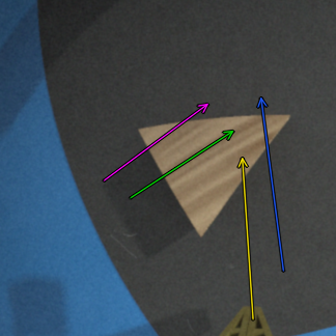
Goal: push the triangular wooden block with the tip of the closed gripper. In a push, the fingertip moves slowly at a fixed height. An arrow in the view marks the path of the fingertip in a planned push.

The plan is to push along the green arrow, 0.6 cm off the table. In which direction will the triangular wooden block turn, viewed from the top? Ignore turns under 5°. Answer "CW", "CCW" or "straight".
CW
